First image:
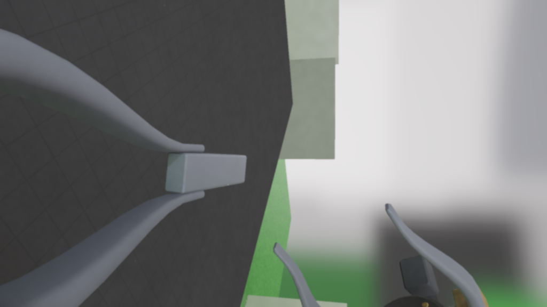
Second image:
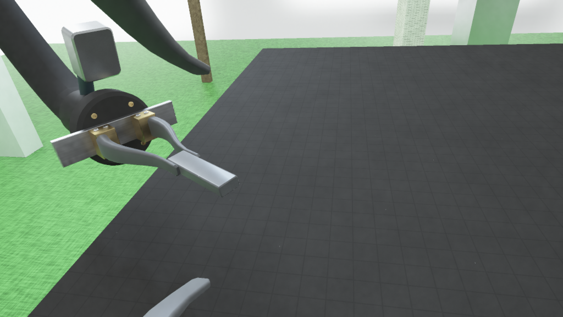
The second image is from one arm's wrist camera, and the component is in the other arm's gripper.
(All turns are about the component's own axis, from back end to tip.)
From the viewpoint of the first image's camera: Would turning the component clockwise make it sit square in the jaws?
No
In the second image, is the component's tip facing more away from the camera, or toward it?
Toward
